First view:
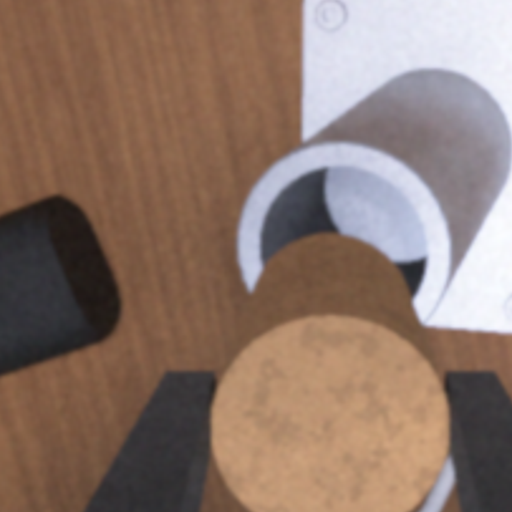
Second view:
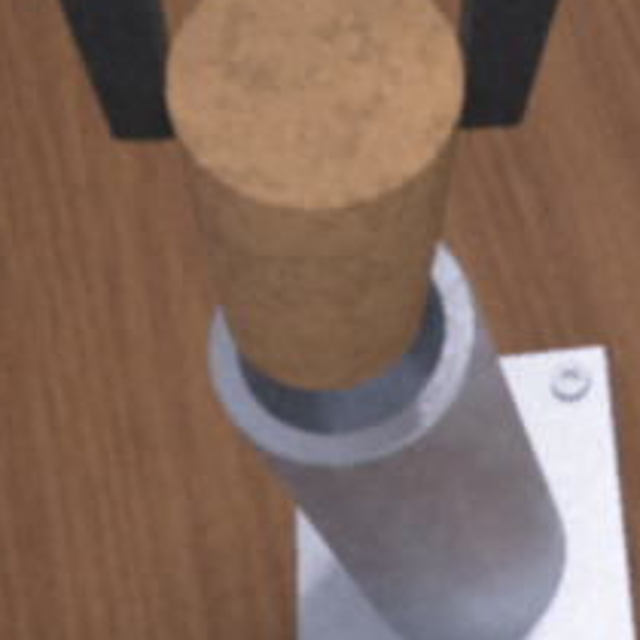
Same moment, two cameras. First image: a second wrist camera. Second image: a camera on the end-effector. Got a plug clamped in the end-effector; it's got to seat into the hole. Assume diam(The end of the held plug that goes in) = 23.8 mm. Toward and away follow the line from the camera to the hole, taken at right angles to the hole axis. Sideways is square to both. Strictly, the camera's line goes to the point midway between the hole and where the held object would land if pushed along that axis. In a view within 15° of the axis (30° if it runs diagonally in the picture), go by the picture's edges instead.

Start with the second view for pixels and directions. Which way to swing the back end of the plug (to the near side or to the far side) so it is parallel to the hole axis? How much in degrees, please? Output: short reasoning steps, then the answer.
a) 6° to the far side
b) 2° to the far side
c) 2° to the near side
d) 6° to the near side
Tip at (323, 295)
30 mm back along its center line: (317, 154)
If it were straight, that would be at (247, 158)
The difference has a component of 27.2 px to the near side
At about 9.31 px/mm, that's 27.2 / 9.31 = 2.9 mm
Its back end leans asin(2.9 / 30) = 6° that way, so its tip points to the far side
Answer: a

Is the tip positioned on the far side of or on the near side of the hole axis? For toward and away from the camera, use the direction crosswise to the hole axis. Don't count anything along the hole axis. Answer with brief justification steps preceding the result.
The second view: tip at (323, 295), hole at (340, 332)
The first view: tip at (330, 311), hole at (342, 251)
Let g be the gap along the axis, d the offset away from the second view's camera, and s the offset to the right in the second view
s ≈ 0.4 mm
In the second view it looks 4.2 mm out along the axis: 0.45 g + 0.89 d = 4.2
In the first view it looks 7.0 mm out along the axis: 0.31 g - 0.41 d - 0.86 s = 7.0
Solving: g = 17.9 mm, d = -4.4 mm
Answer: near side

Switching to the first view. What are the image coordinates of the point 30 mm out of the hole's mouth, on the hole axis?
(292, 308)

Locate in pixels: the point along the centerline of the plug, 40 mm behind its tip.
(330, 418)

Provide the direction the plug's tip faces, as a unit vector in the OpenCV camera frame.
[0.00, -0.34, 0.94]

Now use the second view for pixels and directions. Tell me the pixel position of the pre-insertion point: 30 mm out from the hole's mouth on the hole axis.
(273, 212)

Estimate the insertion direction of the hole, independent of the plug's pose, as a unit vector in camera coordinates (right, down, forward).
[0.24, 0.52, 0.82]

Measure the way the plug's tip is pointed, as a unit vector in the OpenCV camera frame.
[0.02, 0.53, 0.85]

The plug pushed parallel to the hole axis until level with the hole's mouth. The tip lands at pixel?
(359, 360)

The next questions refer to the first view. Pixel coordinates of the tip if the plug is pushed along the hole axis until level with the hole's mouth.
(357, 278)

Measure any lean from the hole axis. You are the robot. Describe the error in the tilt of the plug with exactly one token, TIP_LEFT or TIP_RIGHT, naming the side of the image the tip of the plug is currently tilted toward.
TIP_LEFT

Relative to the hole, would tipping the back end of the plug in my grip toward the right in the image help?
No
